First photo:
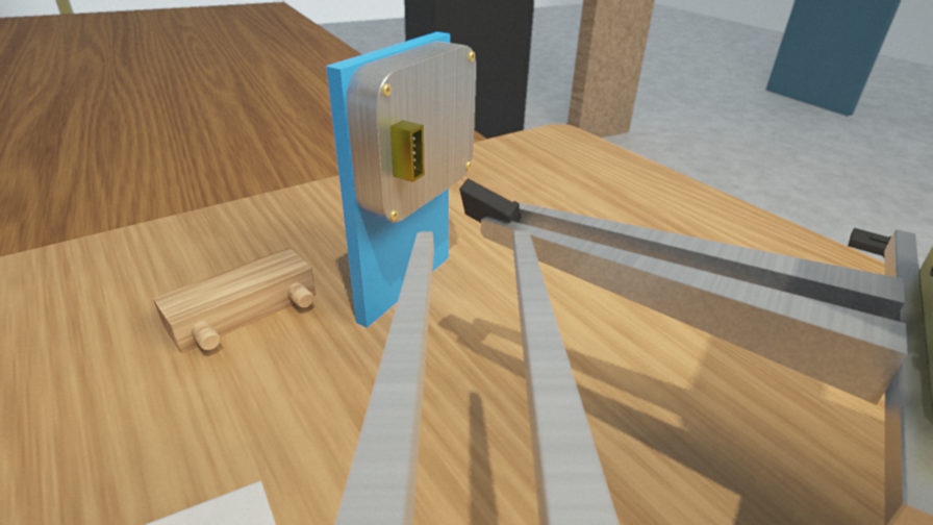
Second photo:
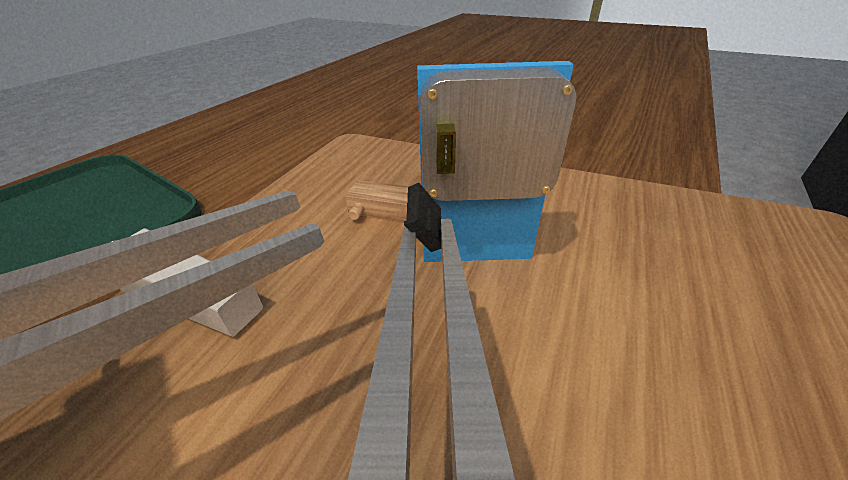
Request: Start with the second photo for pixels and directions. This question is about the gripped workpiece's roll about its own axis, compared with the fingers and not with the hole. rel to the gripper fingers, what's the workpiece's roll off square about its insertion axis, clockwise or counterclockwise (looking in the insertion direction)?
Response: counterclockwise
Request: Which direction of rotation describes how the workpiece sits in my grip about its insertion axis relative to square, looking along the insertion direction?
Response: Counterclockwise
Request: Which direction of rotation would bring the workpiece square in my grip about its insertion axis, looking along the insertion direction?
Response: Clockwise
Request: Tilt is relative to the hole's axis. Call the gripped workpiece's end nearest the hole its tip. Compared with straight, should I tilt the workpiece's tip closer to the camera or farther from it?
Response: Farther from the camera.
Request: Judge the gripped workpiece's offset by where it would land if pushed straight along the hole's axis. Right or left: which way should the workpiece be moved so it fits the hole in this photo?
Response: right
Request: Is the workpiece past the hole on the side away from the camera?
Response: Yes
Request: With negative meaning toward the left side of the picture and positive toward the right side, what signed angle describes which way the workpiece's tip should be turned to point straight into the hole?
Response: -3°
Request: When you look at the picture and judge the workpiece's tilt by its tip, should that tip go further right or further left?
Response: The tip should go further left.
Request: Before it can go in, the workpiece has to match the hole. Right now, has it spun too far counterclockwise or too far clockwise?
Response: counterclockwise
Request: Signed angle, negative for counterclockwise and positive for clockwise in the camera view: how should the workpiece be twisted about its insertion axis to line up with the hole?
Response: 31°
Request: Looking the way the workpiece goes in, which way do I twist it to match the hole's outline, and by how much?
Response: Clockwise, 31°
